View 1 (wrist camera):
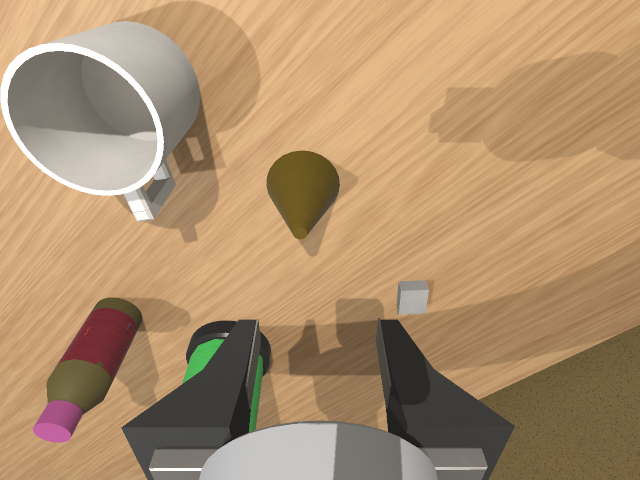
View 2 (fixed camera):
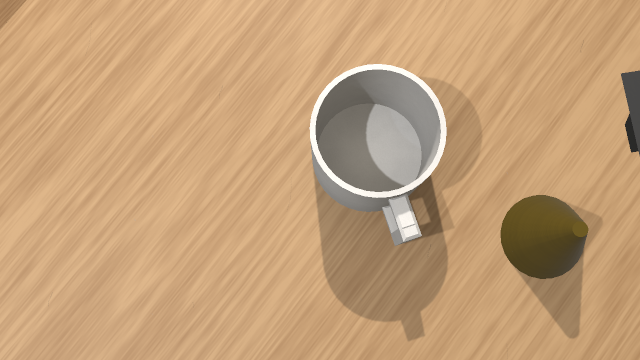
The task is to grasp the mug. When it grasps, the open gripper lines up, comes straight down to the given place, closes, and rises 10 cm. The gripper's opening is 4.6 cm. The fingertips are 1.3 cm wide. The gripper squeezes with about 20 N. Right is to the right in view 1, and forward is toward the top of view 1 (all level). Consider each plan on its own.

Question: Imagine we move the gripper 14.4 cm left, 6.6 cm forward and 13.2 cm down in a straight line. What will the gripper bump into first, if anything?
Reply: The mug

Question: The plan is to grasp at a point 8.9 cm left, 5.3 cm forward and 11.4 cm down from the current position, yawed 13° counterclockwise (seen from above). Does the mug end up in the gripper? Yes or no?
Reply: Yes

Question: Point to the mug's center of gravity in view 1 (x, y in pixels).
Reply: (125, 110)

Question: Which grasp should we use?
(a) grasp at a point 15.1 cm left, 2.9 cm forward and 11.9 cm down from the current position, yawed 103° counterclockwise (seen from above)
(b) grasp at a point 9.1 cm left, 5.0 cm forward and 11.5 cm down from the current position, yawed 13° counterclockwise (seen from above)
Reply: (b)

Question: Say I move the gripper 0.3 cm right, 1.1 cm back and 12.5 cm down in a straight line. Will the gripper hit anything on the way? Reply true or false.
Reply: false

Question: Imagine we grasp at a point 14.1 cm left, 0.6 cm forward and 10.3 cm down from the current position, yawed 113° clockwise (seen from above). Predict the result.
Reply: The fingers miss it, and close on air.

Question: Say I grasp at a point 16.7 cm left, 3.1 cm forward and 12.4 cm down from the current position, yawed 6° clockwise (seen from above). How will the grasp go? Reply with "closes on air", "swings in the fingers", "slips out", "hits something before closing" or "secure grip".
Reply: secure grip

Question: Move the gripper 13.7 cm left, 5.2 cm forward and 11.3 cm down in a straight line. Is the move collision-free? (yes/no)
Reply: no

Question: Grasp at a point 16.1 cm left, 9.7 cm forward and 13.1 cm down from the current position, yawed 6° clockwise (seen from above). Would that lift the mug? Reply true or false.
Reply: false

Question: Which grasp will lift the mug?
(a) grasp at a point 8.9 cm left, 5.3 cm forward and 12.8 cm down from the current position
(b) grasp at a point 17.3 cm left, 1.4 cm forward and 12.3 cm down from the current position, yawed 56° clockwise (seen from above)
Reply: (a)

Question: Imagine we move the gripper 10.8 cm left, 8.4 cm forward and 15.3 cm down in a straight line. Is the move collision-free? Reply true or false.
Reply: false
